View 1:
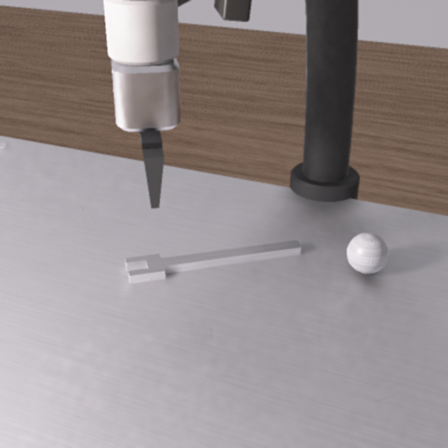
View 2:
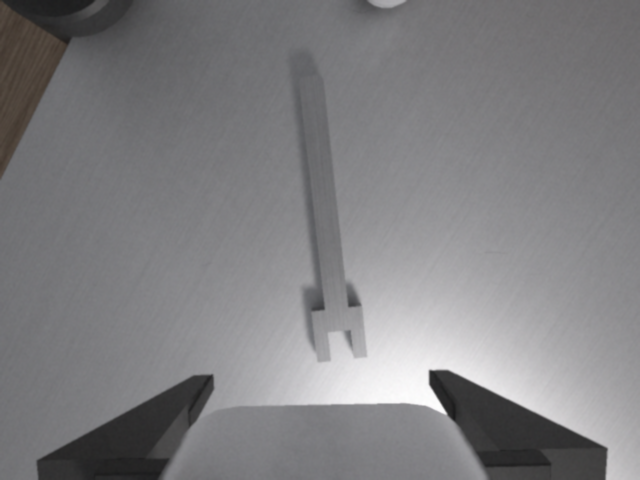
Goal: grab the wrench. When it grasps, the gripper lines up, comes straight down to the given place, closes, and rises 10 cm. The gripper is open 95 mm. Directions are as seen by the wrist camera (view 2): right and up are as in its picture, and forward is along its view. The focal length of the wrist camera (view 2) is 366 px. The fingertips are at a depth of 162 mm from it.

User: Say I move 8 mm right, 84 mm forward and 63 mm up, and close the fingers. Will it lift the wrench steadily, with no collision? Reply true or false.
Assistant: true

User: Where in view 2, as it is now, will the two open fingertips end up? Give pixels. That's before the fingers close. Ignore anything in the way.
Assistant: (262, 240) and (403, 237)

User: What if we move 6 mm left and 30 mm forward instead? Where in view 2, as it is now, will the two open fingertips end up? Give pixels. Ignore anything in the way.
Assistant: (220, 359) and (400, 355)

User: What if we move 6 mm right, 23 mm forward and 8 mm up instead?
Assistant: (239, 347) and (426, 343)

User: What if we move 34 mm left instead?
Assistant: (137, 381) and (352, 377)

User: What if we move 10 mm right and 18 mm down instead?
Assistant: (237, 423) and (451, 418)
